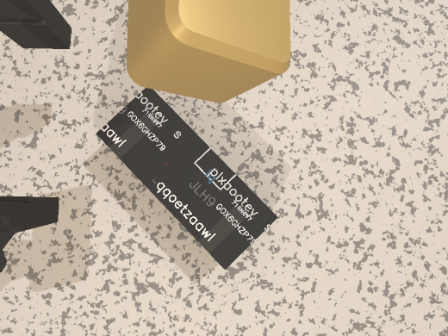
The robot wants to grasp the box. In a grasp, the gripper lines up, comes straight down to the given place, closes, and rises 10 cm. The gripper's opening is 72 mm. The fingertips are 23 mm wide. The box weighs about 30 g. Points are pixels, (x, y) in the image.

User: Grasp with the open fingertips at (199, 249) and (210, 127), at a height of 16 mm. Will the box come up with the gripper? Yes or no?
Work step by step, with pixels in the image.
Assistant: Way in: a finger hits the box at (217, 258).
Answer: No
